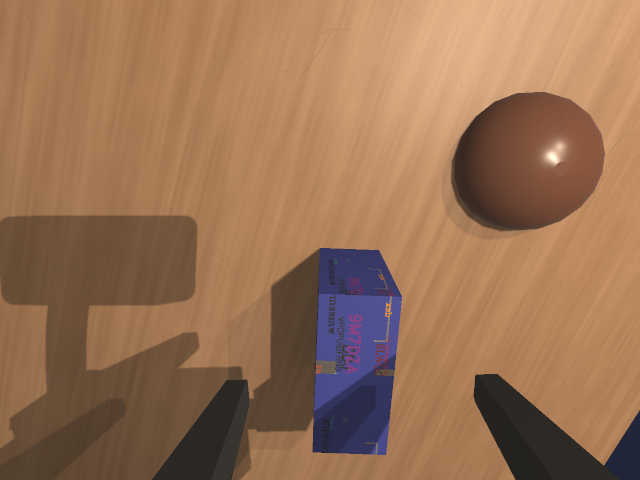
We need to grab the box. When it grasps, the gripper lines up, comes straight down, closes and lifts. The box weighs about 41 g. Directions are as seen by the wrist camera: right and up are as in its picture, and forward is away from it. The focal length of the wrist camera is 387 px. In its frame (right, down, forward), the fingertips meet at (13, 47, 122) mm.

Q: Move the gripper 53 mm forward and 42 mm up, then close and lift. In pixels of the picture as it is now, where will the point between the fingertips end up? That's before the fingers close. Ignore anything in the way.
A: (348, 249)

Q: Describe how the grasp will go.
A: The fingers miss it, and close on air.

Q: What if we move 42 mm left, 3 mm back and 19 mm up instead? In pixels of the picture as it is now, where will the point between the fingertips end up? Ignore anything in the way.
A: (226, 330)

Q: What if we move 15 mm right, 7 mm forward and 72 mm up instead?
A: (405, 164)
